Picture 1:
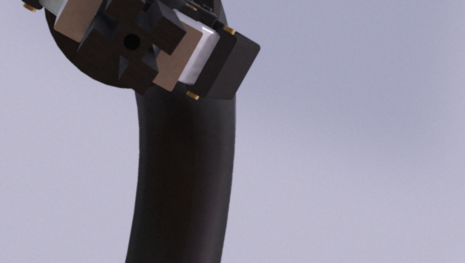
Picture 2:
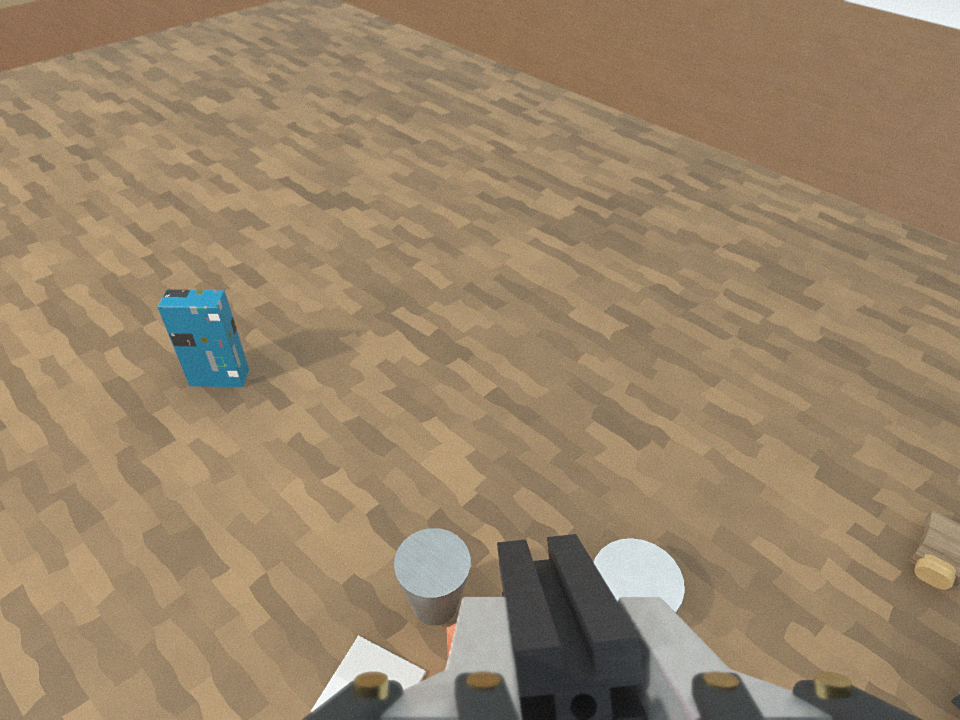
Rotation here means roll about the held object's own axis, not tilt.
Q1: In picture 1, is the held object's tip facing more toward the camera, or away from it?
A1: Toward
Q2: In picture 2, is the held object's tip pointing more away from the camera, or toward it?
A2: Away
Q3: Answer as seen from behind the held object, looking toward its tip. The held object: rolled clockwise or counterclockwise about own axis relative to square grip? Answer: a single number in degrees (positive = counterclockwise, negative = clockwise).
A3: 6
